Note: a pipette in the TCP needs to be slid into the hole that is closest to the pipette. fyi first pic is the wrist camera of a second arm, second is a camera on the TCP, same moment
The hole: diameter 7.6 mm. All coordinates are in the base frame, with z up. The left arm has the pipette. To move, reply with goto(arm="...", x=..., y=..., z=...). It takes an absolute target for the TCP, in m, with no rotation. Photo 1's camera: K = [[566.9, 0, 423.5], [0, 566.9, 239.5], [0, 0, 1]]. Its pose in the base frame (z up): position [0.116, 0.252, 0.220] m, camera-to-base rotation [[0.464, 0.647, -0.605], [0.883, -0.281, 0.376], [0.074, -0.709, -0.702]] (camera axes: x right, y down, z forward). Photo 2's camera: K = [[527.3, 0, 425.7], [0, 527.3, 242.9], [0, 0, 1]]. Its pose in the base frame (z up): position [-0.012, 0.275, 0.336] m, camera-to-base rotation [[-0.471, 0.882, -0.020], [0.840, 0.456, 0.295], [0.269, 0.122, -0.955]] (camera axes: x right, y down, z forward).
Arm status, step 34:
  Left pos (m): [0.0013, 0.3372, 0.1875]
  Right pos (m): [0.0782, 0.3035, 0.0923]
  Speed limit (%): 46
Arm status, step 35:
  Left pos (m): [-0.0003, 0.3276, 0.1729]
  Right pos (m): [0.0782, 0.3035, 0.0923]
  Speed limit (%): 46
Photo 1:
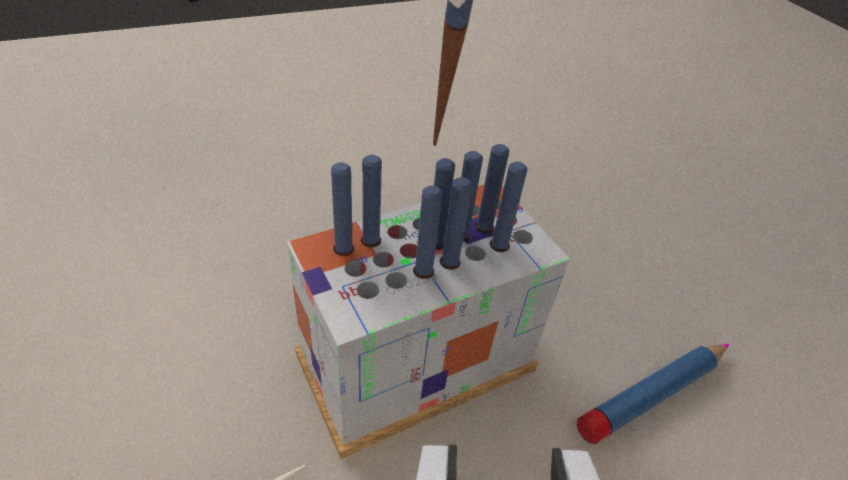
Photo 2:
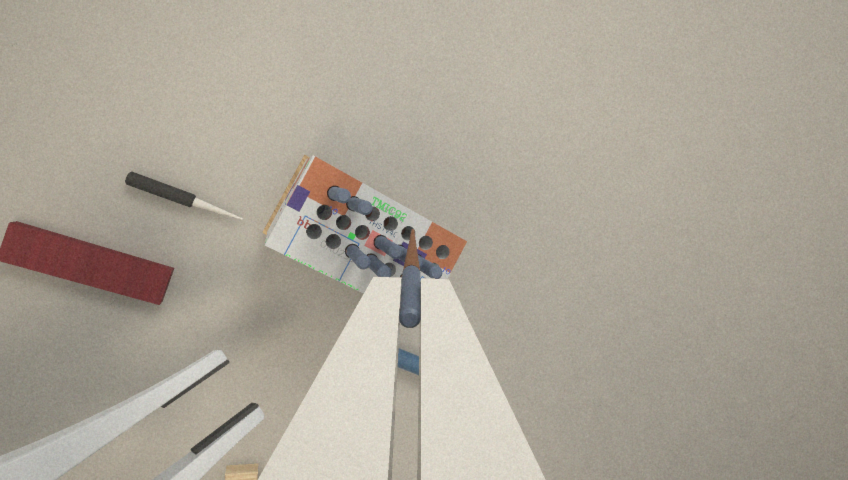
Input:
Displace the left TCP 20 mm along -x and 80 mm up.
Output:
goto(arm="left", x=-0.0203, y=0.3276, z=0.2529)
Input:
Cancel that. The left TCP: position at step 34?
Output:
[0.0013, 0.3372, 0.1875]
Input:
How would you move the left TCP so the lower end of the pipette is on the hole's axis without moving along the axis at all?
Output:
goto(arm="left", x=0.0010, y=0.3252, z=0.1729)
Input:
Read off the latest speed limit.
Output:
46%
